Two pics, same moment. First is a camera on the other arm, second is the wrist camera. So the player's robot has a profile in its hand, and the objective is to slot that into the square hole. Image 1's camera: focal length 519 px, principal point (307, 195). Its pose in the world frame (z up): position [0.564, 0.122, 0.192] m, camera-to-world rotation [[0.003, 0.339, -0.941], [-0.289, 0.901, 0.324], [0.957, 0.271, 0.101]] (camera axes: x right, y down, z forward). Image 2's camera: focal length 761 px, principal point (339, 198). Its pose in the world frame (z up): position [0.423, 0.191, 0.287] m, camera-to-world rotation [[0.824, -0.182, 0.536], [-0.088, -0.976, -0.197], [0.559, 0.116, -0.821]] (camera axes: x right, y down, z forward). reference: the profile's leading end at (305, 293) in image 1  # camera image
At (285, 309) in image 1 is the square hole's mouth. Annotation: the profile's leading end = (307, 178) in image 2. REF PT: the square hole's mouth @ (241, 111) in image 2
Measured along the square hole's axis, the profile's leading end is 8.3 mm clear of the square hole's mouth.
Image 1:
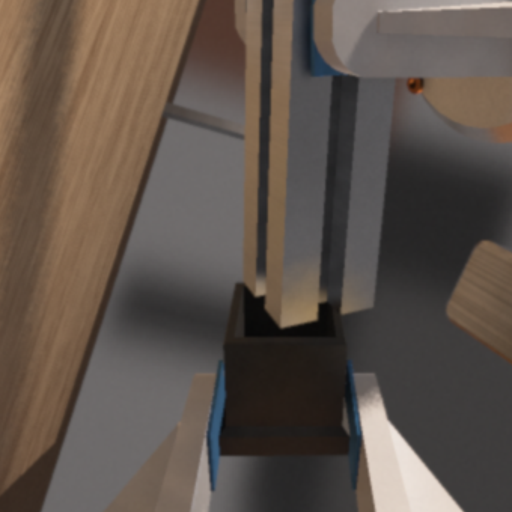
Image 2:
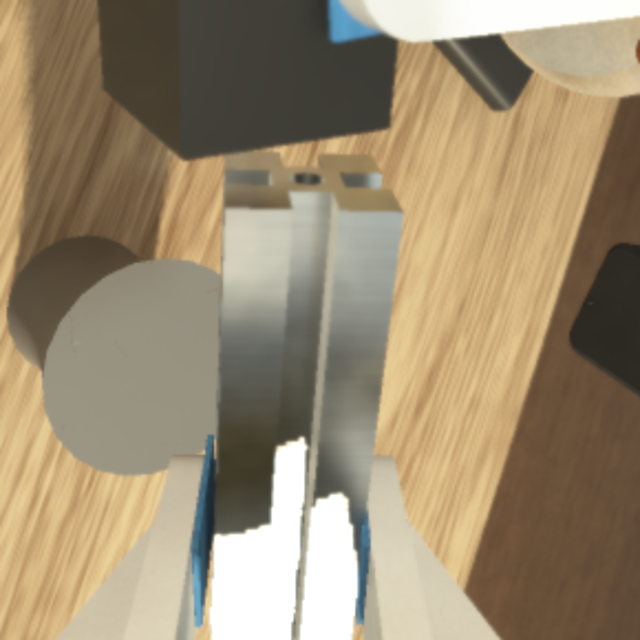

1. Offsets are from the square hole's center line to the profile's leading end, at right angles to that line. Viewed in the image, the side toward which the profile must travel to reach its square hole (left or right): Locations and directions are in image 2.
Left

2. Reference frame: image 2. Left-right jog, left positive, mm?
8.1 mm

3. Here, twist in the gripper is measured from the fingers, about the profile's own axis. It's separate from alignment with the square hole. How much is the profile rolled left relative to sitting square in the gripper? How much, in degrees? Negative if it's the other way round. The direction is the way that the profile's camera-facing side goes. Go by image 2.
-5

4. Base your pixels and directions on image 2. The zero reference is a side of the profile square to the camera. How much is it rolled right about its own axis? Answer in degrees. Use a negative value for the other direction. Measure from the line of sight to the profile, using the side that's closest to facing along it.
7

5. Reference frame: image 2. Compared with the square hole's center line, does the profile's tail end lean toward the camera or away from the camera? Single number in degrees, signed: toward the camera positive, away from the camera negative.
2

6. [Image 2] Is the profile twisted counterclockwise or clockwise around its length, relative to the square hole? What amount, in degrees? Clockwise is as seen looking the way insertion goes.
counterclockwise, 25 degrees
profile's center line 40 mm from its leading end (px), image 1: (316, 97)
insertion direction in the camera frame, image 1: [-0.02, 0.94, 0.34]
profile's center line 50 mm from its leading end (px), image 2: (283, 497)
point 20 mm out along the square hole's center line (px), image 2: (240, 260)
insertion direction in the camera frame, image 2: [0.06, -0.91, -0.41]
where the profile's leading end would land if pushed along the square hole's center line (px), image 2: (310, 114)
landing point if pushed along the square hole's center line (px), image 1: (304, 327)
